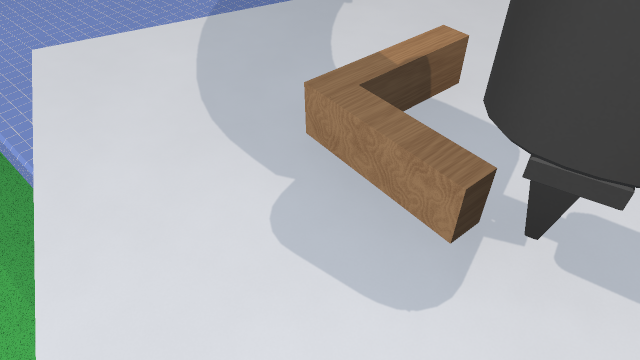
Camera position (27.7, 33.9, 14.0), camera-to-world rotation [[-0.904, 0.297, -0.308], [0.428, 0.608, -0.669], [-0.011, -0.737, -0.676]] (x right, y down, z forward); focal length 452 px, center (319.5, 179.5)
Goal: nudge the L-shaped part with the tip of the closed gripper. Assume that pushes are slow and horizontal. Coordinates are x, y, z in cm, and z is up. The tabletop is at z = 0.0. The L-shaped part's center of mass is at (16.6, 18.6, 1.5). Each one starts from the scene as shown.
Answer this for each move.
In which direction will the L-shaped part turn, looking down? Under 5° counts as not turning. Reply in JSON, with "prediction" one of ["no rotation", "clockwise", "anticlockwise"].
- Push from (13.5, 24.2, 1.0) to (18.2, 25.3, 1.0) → {"prediction": "clockwise"}
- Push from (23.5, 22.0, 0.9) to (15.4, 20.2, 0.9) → {"prediction": "anticlockwise"}
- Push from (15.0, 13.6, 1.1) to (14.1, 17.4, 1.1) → {"prediction": "clockwise"}
